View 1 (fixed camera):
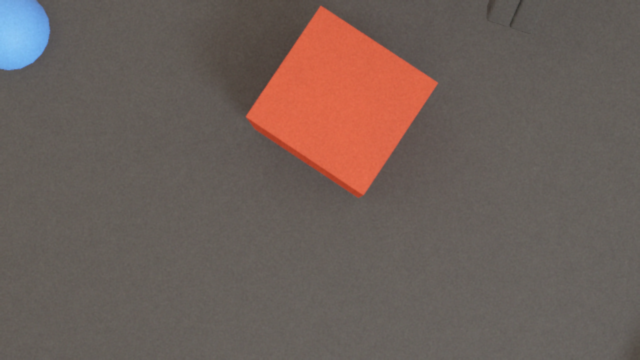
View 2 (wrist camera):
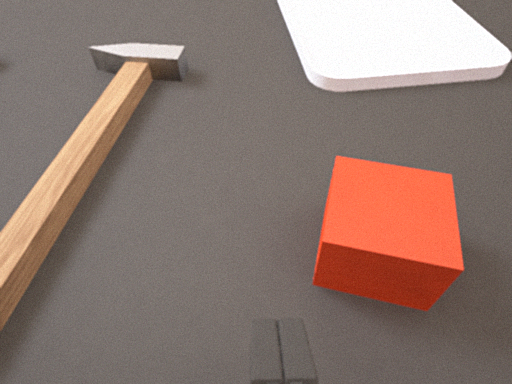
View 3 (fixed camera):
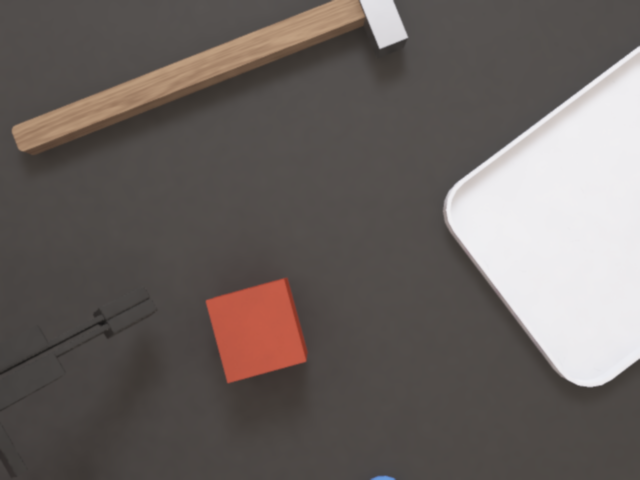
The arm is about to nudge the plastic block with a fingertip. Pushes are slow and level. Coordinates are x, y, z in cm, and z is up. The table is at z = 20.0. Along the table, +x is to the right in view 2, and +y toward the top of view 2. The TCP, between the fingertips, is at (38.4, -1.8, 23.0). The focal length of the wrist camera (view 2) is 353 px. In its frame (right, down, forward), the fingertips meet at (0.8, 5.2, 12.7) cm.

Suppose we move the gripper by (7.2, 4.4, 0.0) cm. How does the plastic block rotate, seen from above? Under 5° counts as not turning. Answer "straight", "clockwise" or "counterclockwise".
counterclockwise

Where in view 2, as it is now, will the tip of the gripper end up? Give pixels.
(437, 232)

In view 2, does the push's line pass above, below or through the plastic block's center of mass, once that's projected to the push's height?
Below it
